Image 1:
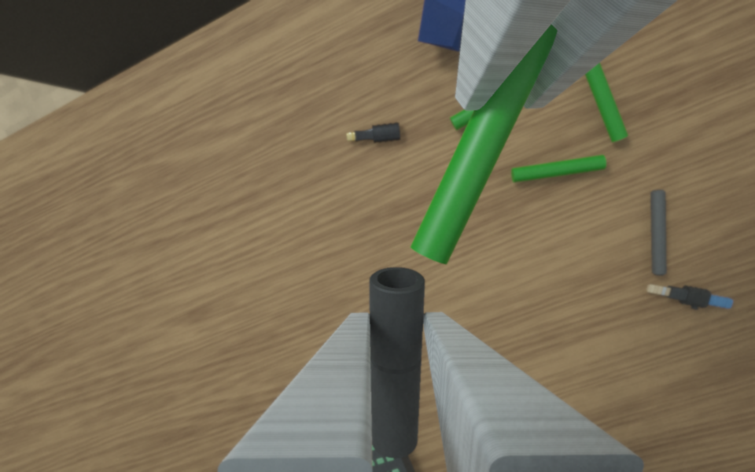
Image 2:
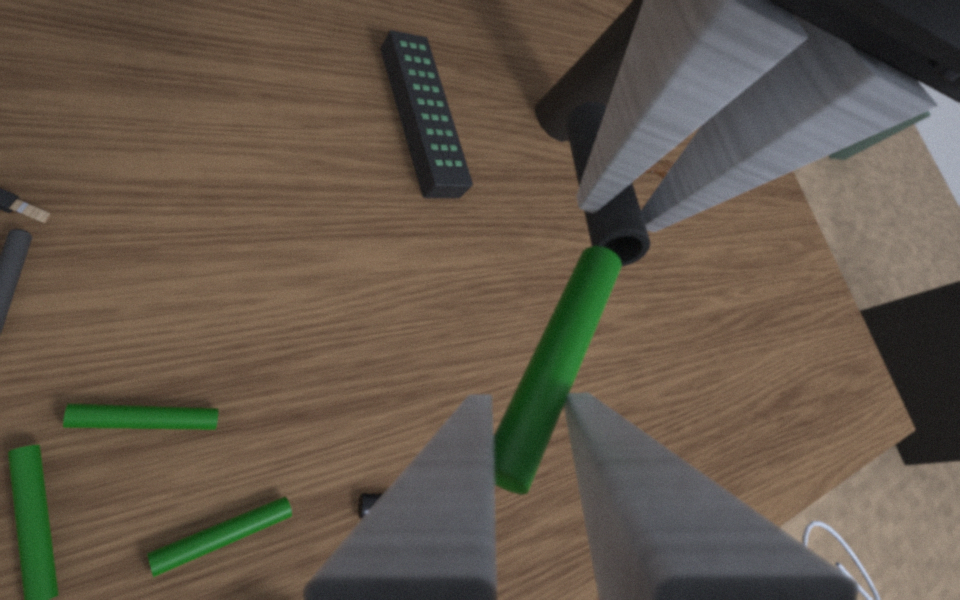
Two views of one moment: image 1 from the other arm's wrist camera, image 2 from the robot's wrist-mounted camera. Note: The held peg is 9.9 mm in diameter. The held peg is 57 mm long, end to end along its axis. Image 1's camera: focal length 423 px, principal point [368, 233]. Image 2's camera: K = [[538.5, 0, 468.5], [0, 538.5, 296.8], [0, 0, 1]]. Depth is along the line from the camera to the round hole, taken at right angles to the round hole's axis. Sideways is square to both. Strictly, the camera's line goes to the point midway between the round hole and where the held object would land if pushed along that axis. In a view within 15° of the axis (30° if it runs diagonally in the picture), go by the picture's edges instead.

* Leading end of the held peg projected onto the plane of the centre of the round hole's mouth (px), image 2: [596, 242]
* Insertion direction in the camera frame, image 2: [-0.02, -0.80, 0.60]
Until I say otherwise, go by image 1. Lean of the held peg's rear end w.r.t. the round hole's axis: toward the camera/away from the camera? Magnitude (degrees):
Away, 15°
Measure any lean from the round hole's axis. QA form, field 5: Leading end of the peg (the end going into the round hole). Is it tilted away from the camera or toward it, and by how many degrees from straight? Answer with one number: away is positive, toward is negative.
-15°
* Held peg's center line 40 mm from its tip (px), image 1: [501, 101]
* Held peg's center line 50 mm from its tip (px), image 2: [518, 444]
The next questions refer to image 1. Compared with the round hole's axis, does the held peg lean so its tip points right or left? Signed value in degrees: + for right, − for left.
-23
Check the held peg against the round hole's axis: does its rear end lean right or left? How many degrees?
Right, 23°
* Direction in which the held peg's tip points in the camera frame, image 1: [-0.41, 0.90, 0.14]
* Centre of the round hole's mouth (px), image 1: [397, 278]
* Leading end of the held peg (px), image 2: [600, 261]
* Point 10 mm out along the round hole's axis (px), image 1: [397, 241]
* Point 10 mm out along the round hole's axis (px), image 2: [630, 281]
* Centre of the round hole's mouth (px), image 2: [621, 249]
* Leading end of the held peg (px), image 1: [428, 255]
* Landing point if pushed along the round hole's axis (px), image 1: [427, 278]
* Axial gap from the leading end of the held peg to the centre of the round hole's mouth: 6 mm
